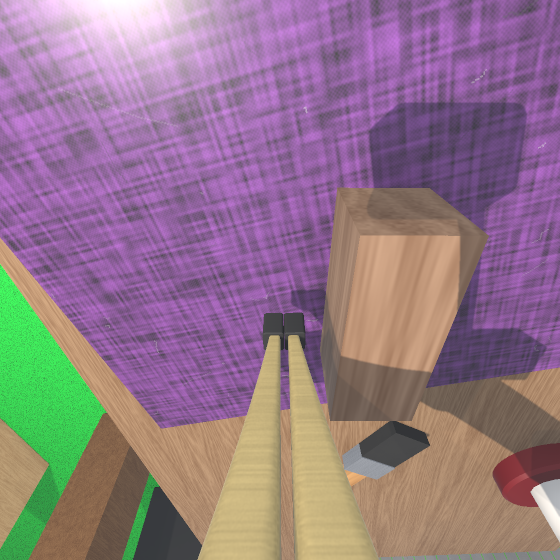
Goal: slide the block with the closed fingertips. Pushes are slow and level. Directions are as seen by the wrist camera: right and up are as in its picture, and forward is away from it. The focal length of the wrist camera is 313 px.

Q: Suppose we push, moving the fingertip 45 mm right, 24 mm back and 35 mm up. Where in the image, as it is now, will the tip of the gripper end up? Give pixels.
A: (385, 248)

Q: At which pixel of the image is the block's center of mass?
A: (376, 311)

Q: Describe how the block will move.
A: It slides, and turns clockwise by about 20° (seen from above).
